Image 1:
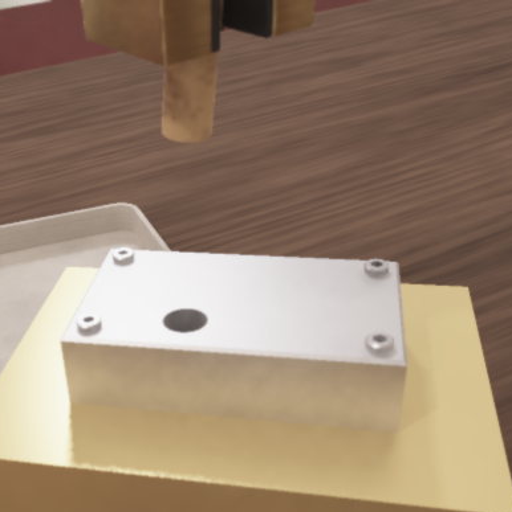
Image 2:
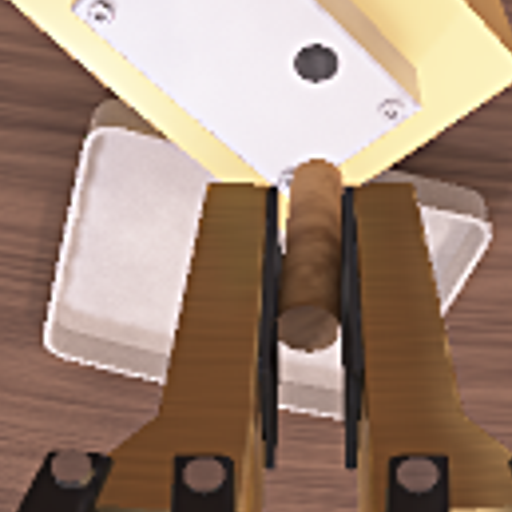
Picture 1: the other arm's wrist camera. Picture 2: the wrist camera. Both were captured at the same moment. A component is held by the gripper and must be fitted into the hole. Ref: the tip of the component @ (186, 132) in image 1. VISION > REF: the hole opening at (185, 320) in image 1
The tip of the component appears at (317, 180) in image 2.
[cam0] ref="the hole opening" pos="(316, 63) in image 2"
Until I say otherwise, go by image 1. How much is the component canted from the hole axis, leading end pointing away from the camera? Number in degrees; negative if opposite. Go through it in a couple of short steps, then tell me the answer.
If it were straight, the component would be seen about 70° from end-on
It's seen about 67° from end-on
Its rear end leans 70 - 67 = 3° closer to the camera, so its leading end points farther from the camera
So: 3
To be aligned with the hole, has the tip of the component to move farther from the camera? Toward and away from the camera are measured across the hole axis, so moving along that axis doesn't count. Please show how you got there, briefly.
Image 1: leading end at (186, 132), hole at (185, 320)
Image 2: leading end at (317, 180), hole at (316, 63)
Let g be the gap along the axis, d the offset away from image 1's camera, and s the offset to the right in image 1
s ≈ 2.1 mm
In image 1 it looks 36.3 mm out along the axis: 0.84 g + 0.55 d = 36.3
In image 2 it looks 0.0 mm across the axis (right is positive): -0.61 d - 0.79 s = 0.0
Solving: g = 45.0 mm, d = -2.7 mm
So: yes
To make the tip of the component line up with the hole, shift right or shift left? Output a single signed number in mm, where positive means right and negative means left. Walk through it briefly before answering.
Leading end at (186, 132), hole at (185, 320)
Gap along the axis ≈ 45.1 mm
Pushed straight in, it lands at (194, 326)
Its miss has a component of 9.4 px right
Scale that way ≈ 4.45 px/mm
Offset = 9.4 / 4.45 = 2.1 mm
So: -2.1
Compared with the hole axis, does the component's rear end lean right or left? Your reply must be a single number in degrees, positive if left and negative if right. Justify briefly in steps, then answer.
Leading end at (186, 132)
10 mm back along its center line: (190, 81)
If it were straight, that would be at (184, 80)
The difference has a component of 5.5 px right
At about 5.41 px/mm, that's 5.5 / 5.41 = 1.0 mm
Its rear end leans asin(1.0 / 10) = 6° that way, so its leading end points left
So: -6
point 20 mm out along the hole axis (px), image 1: (181, 242)
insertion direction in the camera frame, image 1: [0.07, 0.84, 0.54]
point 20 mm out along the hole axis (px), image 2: (316, 115)
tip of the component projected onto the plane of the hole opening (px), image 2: (316, 50)
